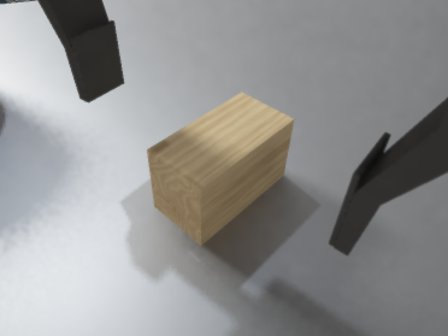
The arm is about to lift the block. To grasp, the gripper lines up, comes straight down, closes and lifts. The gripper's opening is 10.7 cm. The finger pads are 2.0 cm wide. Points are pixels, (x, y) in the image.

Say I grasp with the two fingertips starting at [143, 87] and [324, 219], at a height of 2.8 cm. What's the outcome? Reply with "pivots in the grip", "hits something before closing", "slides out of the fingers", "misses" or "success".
success
